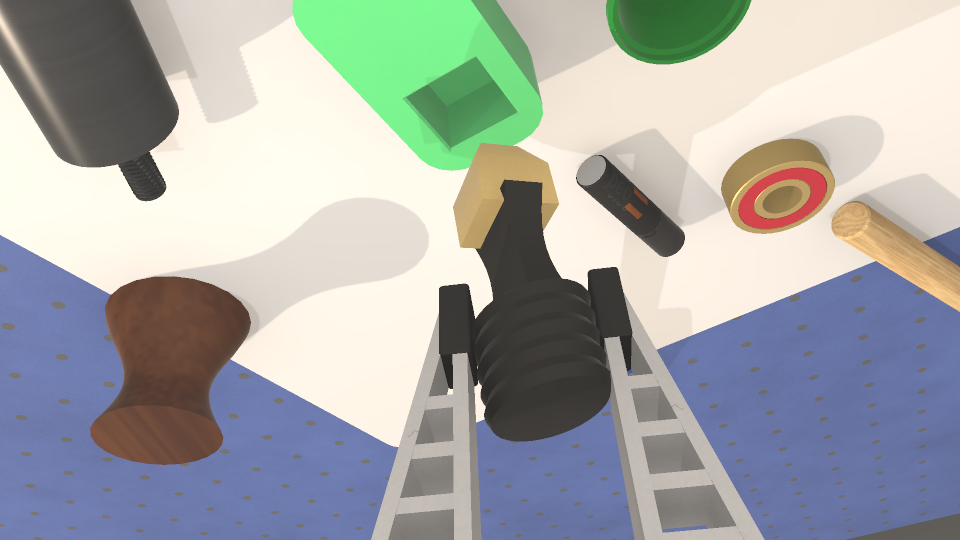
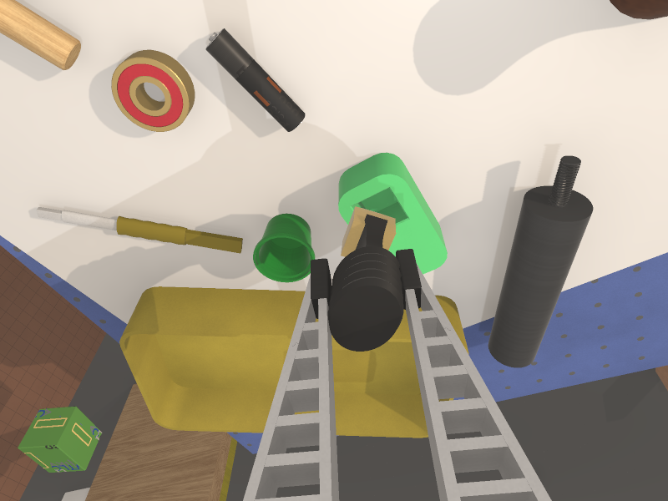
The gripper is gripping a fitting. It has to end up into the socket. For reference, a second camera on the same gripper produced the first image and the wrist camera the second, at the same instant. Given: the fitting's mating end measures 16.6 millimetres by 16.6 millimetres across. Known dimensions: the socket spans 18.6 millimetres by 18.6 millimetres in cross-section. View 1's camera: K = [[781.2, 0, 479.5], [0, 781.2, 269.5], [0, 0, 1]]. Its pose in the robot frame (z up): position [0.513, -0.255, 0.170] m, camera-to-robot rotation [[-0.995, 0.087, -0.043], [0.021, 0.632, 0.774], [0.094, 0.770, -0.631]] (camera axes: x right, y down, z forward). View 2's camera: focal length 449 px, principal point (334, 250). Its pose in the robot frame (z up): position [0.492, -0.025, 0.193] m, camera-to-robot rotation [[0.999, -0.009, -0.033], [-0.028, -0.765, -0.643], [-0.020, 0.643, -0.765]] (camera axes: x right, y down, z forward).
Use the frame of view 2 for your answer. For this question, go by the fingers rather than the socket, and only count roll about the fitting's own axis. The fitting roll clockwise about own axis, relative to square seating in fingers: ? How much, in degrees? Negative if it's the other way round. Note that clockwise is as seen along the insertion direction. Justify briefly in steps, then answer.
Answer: Across its tip, its midline runs from (359, 216) to (378, 222)
Square in the fingers, that would run from (358, 220) to (379, 218)
So it's rolled about 24° clockwise
Final answer: 24
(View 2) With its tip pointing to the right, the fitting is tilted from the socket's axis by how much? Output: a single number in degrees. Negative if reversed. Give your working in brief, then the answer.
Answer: Tip at (368, 219)
50 mm back along its center line: (365, 296)
If it were straight, that would be at (374, 308)
The difference has a component of 7.8 px to the left
At about 3.05 px/mm, that's 7.8 / 3.05 = 2.6 mm
Its tail end leans asin(2.6 / 50) = 3° that way, so its tip points to the right
Final answer: 3
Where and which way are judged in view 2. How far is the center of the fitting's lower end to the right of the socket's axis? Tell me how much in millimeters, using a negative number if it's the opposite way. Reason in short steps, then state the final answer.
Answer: Tip at (368, 219), socket at (380, 212)
Gap along the axis ≈ 12.1 mm
Pushed straight in, it lands at (367, 203)
Its miss has a component of 11.5 px to the left
Scale that way ≈ 2.27 px/mm
Offset = 11.5 / 2.27 = 5.1 mm
Final answer: -5.1
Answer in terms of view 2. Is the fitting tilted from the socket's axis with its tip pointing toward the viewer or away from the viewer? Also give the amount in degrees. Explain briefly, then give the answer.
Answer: If it were straight, the fitting would be seen about 36° from end-on
It's seen about 30° from end-on
Its tail end leans 36 - 30 = 6° toward the viewer, so its tip points away from the viewer
Final answer: 6° away
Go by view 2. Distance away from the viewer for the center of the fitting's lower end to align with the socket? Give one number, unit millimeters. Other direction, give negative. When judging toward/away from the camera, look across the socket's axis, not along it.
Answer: 5.7
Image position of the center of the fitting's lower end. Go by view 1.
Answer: (493, 157)
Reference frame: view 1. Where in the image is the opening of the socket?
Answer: (463, 106)
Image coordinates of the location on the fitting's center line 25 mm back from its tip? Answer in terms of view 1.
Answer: (513, 248)
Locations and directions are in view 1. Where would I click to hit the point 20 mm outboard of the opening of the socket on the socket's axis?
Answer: (470, 166)
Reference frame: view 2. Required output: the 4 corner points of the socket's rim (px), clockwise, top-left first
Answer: (351, 206), (389, 188), (408, 218), (371, 235)
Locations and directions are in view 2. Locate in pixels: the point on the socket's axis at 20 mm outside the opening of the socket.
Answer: (382, 241)
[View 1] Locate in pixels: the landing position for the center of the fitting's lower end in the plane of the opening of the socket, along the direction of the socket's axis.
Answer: (487, 122)
